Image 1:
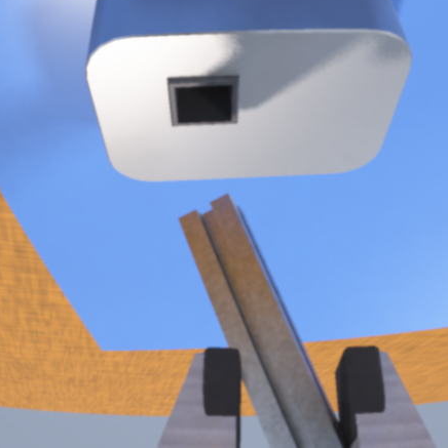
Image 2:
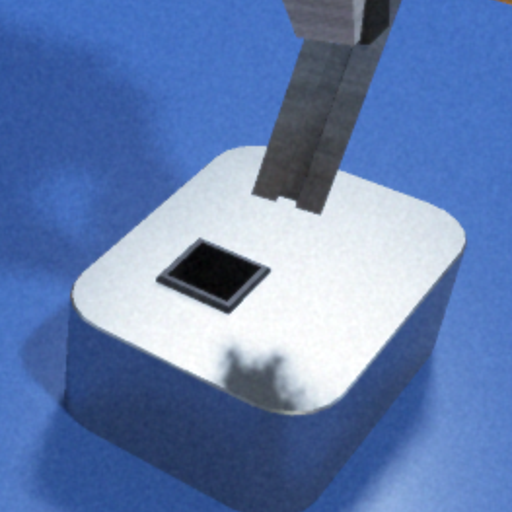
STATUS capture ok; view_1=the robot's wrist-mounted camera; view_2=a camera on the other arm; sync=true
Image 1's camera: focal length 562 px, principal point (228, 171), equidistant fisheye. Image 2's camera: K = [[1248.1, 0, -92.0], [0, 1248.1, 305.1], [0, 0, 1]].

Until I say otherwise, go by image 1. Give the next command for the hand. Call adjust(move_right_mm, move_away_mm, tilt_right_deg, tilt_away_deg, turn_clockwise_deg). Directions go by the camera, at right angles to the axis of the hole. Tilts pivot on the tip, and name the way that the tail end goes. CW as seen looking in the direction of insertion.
adjust(-0.5, -9.3, -18, -2, 20)

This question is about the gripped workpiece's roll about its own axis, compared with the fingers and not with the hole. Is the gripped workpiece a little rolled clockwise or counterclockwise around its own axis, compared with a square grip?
Counterclockwise
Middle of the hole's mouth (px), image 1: (204, 104)
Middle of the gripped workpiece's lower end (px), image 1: (212, 215)
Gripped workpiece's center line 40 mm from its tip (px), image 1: (300, 420)
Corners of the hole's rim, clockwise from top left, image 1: (173, 87), (232, 84), (231, 121), (177, 123)
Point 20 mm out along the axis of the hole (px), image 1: (208, 195)
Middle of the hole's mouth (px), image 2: (214, 270)
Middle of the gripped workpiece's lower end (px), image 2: (288, 194)
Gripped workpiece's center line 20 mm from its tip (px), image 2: (336, 61)
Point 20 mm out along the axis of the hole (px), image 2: (230, 165)
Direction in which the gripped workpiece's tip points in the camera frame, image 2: [-0.18, 0.87, 0.47]
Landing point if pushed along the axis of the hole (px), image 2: (269, 292)
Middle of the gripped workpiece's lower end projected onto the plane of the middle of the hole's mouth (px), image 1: (208, 134)
